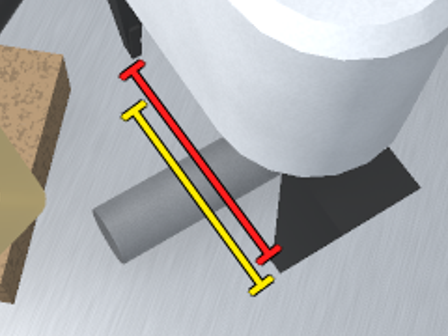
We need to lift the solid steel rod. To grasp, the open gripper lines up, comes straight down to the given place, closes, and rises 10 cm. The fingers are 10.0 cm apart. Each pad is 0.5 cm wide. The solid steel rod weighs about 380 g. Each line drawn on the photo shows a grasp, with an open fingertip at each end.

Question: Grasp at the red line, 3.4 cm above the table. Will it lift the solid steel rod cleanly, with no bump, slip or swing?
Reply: No.
